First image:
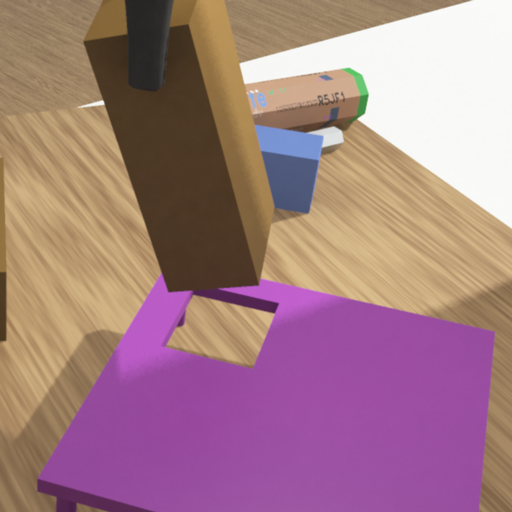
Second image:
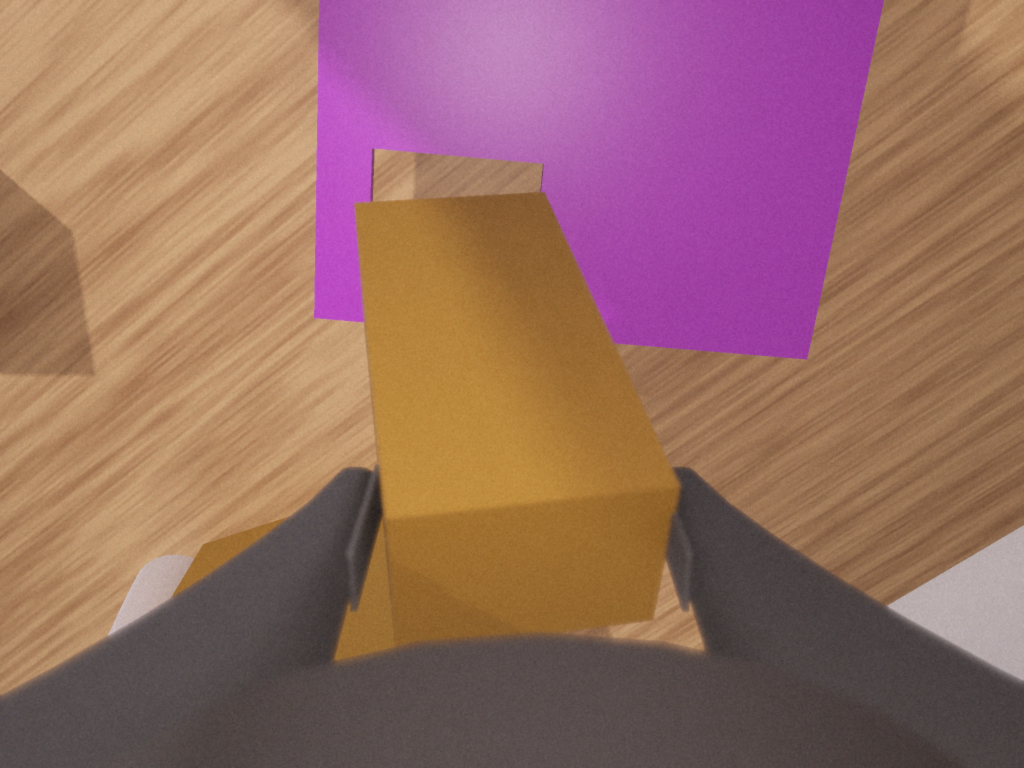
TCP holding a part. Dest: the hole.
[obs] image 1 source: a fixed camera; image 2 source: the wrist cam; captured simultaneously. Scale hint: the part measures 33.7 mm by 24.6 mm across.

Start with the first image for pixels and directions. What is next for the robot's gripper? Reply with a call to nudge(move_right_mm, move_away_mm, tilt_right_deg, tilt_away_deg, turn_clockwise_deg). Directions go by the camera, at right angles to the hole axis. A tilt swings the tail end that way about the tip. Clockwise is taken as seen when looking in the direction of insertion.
nudge(2.6, 0.6, 19, 9, 5)
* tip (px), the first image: (222, 248)
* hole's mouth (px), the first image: (222, 323)
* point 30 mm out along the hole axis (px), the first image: (234, 232)
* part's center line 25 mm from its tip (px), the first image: (201, 173)
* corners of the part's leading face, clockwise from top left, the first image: (190, 215), (274, 206), (259, 285), (168, 292)
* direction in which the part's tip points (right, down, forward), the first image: [0.28, 0.74, 0.62]
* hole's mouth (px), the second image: (453, 219)
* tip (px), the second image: (451, 258)
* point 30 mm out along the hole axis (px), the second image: (444, 250)
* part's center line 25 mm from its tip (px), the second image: (471, 336)
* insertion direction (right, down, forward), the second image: [0.00, -0.35, 0.94]
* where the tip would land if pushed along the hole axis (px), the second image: (458, 231)
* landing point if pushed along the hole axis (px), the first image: (212, 323)

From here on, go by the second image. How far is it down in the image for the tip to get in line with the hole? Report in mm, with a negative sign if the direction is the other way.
-2.5

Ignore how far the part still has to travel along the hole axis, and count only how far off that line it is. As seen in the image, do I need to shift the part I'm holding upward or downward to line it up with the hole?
upward
